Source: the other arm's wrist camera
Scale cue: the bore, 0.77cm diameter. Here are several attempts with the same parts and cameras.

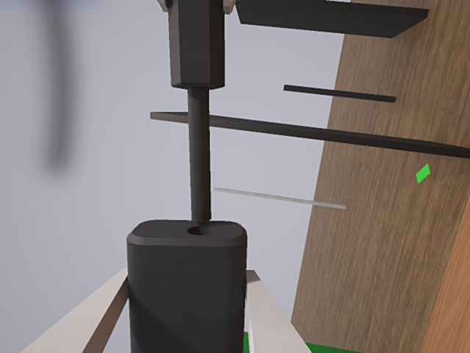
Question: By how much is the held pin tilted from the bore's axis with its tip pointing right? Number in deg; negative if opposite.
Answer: 2
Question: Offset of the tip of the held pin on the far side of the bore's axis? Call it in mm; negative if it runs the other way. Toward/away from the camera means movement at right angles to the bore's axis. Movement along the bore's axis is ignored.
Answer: 6
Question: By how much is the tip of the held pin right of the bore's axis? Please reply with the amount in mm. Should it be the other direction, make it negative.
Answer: 0
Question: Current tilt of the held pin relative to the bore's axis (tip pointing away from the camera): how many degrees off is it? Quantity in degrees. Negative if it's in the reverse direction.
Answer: 0
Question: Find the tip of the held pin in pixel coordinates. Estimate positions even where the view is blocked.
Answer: [201, 218]
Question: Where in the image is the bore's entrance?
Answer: [200, 230]
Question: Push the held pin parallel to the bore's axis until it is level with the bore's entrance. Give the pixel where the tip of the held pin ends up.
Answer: [201, 223]

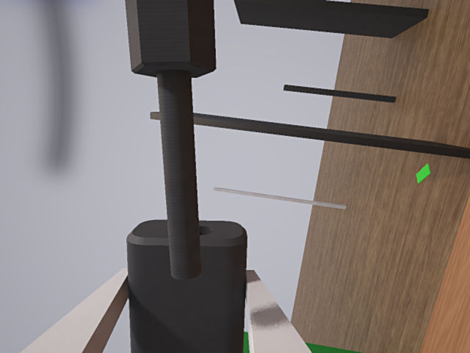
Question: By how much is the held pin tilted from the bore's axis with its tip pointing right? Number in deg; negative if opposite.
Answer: 3
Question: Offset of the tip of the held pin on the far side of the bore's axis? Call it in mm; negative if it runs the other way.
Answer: -25
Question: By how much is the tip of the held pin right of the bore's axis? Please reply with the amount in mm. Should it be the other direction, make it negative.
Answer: -3
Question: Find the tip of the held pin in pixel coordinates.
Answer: [186, 272]
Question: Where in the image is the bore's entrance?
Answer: [200, 230]
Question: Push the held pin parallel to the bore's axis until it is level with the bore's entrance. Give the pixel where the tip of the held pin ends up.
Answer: [186, 273]

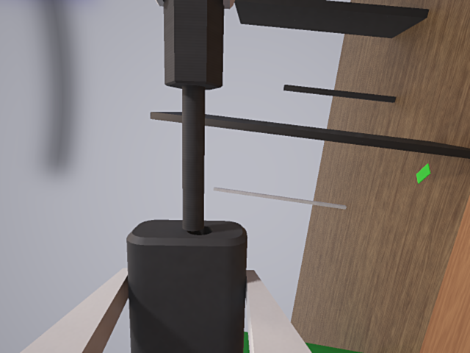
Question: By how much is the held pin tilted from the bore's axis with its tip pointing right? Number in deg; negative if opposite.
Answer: 0
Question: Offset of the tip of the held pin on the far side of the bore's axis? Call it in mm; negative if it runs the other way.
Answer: 0
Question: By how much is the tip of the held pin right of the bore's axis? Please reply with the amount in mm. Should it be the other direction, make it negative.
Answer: -2
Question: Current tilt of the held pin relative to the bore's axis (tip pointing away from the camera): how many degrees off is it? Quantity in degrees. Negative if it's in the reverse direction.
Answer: 0
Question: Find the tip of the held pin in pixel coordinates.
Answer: [193, 227]
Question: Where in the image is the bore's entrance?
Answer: [200, 230]
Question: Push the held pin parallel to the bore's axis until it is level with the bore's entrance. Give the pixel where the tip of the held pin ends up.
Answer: [193, 230]

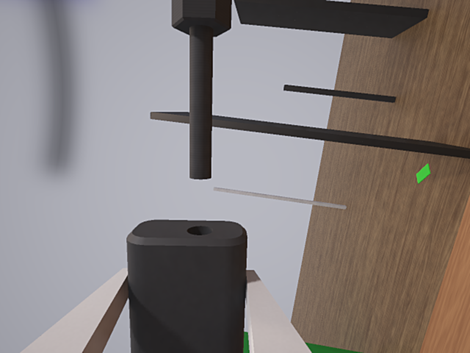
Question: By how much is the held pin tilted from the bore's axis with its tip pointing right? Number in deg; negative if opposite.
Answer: 0
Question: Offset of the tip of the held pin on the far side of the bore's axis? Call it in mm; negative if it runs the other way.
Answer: 0
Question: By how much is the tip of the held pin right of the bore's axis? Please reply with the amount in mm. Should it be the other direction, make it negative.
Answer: 0
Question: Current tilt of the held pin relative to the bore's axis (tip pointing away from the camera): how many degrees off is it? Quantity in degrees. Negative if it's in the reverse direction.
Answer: 0
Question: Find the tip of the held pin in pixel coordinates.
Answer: [200, 177]
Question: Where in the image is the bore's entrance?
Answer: [200, 230]
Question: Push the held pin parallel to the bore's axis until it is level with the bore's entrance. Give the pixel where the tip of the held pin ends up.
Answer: [200, 230]

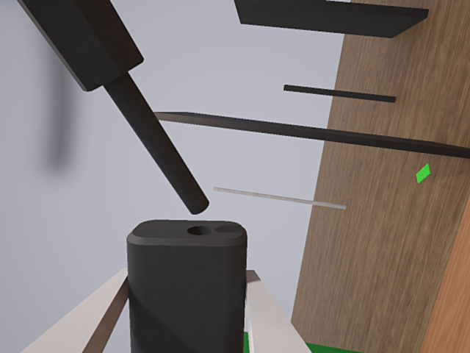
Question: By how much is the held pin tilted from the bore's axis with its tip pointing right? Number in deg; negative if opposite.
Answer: 28
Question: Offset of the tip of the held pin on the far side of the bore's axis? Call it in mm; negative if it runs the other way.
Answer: -1
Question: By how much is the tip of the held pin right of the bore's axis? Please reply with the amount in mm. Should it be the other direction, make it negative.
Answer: 0
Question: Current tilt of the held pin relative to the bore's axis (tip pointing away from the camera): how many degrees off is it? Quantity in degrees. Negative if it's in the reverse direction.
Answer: 20
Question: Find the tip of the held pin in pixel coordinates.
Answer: [199, 206]
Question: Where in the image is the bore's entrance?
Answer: [200, 230]
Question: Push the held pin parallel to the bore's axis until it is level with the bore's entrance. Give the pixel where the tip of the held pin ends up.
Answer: [199, 231]

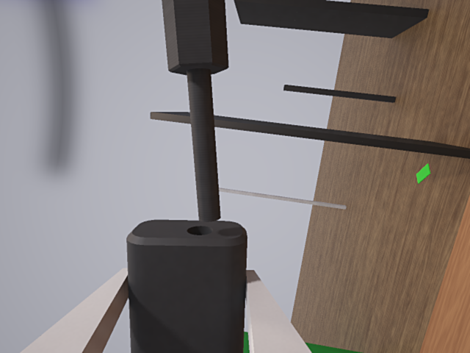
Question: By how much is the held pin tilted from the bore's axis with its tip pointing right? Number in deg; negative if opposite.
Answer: 5
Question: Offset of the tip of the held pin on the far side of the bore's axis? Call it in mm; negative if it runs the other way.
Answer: -4
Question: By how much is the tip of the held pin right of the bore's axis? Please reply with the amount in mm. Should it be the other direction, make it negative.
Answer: 3
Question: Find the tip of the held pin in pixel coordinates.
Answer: [209, 218]
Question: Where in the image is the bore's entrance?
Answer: [200, 230]
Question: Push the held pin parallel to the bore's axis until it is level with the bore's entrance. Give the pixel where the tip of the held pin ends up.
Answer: [209, 234]

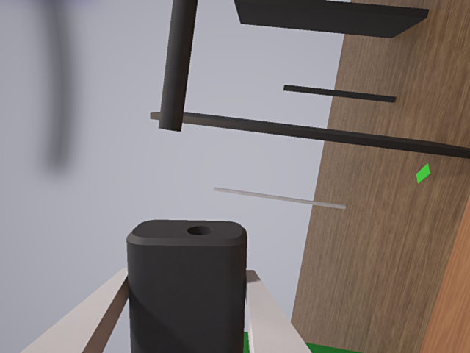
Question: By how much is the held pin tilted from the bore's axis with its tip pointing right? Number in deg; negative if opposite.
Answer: -7
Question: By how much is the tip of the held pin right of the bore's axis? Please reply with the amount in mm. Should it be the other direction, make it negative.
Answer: -8
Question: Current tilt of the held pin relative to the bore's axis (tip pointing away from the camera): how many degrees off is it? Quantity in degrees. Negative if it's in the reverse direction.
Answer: 1
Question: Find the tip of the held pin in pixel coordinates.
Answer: [169, 129]
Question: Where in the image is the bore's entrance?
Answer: [200, 230]
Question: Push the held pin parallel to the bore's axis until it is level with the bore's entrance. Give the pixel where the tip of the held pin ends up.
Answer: [170, 229]

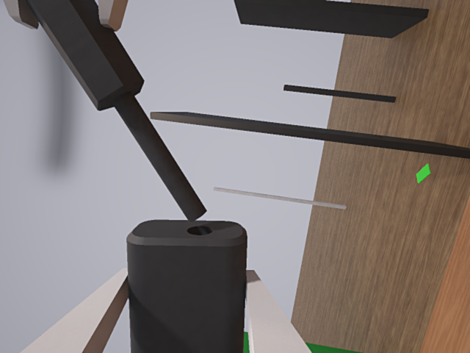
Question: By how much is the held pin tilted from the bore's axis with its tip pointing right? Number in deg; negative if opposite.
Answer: 32
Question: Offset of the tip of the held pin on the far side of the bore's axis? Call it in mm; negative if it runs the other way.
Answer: 2
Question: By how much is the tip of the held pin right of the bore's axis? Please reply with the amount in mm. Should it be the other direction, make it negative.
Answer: -1
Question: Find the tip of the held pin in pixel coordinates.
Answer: [197, 216]
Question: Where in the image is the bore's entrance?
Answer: [200, 230]
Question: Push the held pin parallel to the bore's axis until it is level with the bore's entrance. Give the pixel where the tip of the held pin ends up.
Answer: [197, 228]
